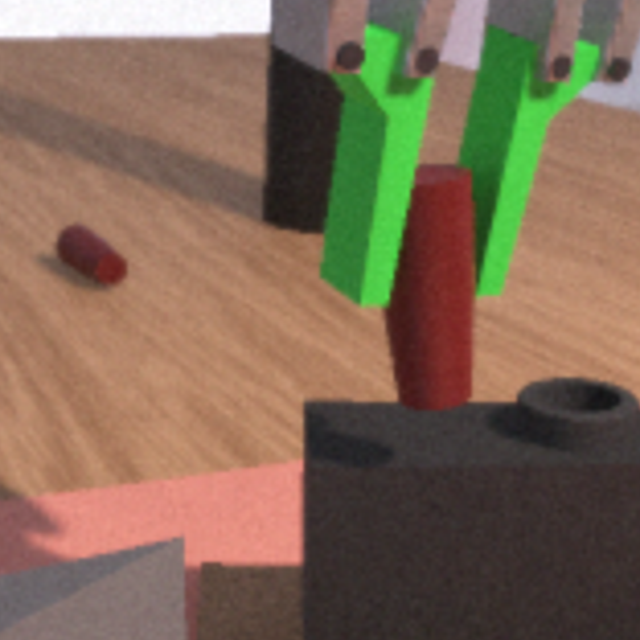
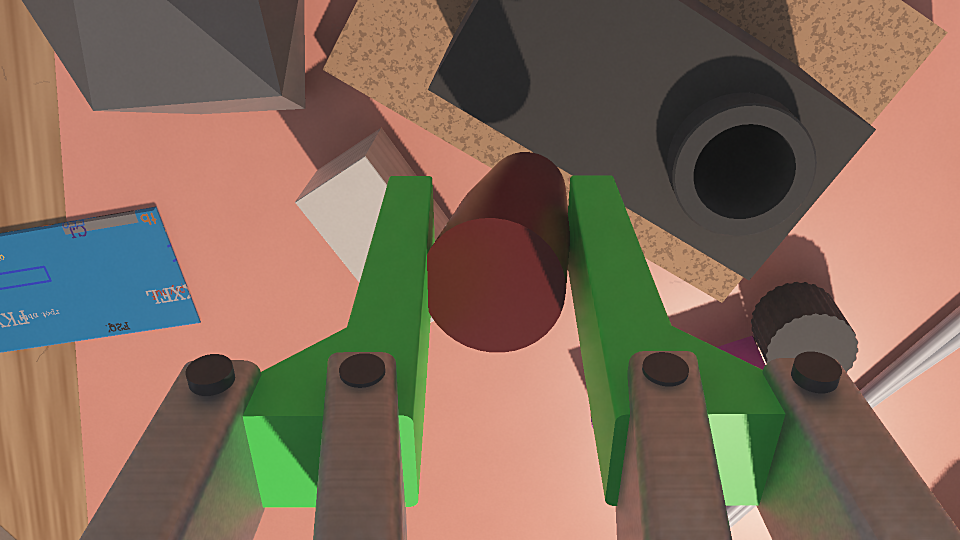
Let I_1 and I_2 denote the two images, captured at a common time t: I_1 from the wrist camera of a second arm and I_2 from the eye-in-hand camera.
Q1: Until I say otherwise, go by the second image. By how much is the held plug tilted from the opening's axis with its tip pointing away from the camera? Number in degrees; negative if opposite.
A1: 5

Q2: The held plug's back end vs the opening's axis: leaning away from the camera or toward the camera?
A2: Toward

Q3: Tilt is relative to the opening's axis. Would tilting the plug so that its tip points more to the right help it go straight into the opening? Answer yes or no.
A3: no

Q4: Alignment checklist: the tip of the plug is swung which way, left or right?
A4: right
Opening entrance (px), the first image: (578, 396)
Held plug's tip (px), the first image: (435, 397)
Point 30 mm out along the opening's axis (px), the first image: (589, 255)
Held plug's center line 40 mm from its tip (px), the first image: (420, 187)
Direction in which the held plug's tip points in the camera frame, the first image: [0.05, 0.98, 0.17]
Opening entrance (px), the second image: (744, 172)
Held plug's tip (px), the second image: (525, 190)
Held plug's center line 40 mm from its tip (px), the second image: (495, 280)
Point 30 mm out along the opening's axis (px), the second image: (788, 241)
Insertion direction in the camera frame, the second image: [0.06, -0.44, 0.90]
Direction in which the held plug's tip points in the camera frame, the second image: [0.15, -0.38, 0.91]
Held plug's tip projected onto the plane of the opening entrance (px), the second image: (526, 175)
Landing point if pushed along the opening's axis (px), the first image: (433, 435)
